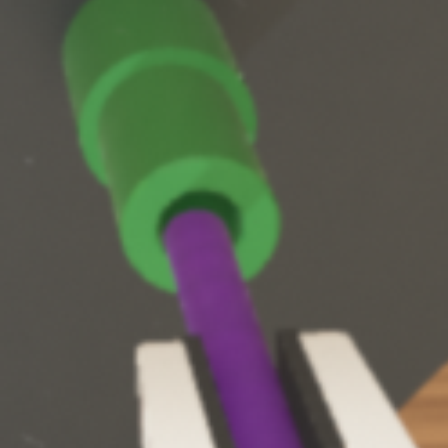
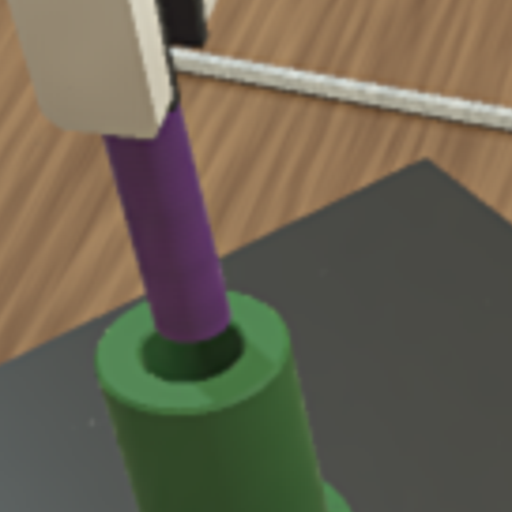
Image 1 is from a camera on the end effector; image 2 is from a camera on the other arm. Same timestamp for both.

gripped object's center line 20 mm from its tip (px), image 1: (231,351)
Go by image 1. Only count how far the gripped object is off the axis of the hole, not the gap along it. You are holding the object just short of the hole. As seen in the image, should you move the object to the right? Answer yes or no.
Yes
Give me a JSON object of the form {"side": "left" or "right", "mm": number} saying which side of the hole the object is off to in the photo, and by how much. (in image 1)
{"side": "left", "mm": 1}
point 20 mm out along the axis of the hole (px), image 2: (139,153)
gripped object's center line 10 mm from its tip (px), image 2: (167,221)
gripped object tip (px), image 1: (196,238)
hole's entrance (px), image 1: (200,228)
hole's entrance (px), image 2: (191,347)
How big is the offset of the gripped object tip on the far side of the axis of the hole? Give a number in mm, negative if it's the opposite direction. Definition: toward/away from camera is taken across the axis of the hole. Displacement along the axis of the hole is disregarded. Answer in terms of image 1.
-1
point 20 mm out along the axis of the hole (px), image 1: (237,338)
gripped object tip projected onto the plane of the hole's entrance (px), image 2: (198,340)
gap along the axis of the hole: 3 mm
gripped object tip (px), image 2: (192,317)
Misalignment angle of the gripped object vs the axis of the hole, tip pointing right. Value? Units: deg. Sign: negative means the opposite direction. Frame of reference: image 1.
0
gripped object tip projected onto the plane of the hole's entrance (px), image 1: (192,226)
